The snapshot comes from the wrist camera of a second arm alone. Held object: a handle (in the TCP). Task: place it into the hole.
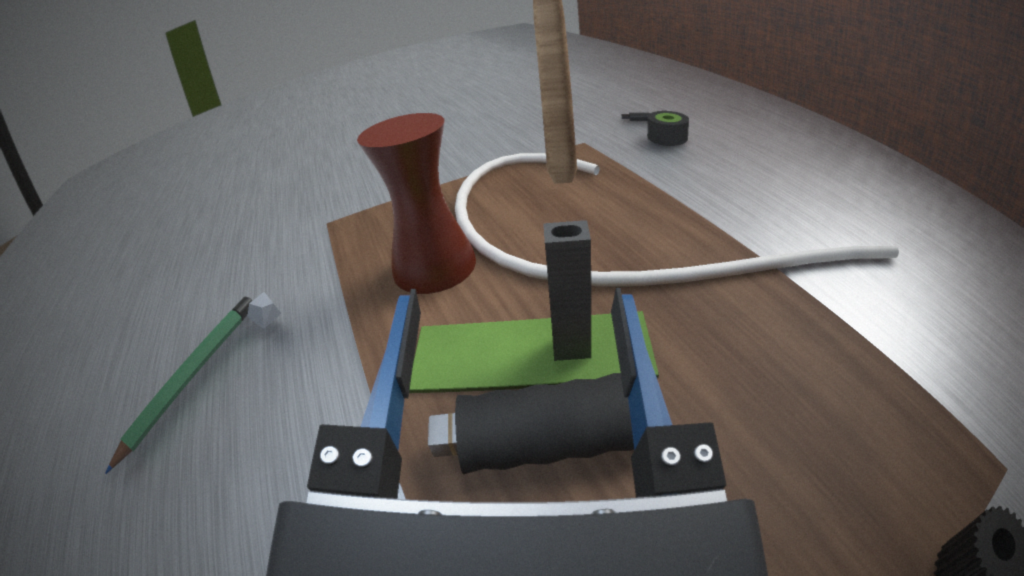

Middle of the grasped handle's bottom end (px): (563, 182)
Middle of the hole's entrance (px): (566, 231)
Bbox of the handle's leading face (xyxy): [554, 181, 572, 183]
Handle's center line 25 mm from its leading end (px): (556, 100)
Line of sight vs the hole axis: 57°
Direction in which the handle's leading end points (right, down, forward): [0.09, 0.95, 0.31]

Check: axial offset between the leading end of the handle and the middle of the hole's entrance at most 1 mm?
No
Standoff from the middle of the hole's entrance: 2.0 cm
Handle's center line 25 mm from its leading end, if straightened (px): (557, 104)
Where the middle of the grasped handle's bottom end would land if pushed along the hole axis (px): (566, 238)
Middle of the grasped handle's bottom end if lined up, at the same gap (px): (563, 176)

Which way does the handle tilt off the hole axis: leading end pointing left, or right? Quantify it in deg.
0°

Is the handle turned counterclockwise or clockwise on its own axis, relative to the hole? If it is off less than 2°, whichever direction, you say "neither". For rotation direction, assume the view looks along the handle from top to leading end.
Clockwise

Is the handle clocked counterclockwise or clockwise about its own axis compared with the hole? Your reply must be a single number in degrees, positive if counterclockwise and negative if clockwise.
-13

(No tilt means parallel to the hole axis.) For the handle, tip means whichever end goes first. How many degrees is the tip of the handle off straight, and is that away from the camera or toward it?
21°, toward the camera

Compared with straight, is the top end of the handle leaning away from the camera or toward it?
Away

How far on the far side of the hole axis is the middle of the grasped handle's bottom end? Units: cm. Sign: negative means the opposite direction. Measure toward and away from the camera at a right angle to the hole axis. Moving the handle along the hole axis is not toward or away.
-0.4

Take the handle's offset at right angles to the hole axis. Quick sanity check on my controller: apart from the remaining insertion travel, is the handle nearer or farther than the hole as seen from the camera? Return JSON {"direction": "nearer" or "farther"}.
{"direction": "nearer"}
